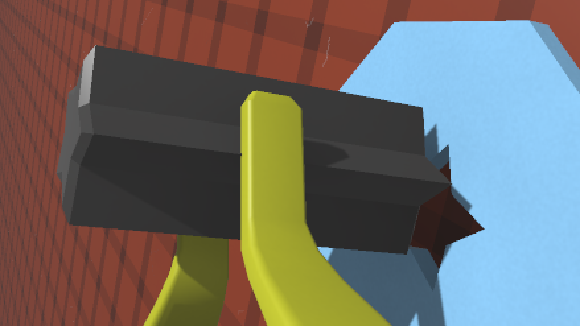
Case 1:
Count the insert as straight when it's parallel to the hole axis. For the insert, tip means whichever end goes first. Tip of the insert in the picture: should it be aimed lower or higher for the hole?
higher
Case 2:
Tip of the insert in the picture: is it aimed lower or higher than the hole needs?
lower
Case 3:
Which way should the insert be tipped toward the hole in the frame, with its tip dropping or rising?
rising
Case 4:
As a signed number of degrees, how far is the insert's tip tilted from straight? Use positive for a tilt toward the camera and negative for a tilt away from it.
+4°
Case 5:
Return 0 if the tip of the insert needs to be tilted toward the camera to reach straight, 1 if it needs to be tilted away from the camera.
1
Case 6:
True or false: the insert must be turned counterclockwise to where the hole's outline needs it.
False
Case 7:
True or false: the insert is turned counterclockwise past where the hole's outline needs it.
True
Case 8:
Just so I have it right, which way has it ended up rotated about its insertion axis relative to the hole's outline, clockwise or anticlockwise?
Anticlockwise
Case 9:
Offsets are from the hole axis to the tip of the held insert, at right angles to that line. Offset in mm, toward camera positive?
-0.8 mm
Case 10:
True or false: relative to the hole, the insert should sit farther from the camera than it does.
False
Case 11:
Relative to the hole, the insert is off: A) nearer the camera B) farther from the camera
B
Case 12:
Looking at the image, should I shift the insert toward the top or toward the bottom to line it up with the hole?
Shift it toward the bottom of the image.
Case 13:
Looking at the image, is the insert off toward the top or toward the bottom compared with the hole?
It's off toward the top of the image.
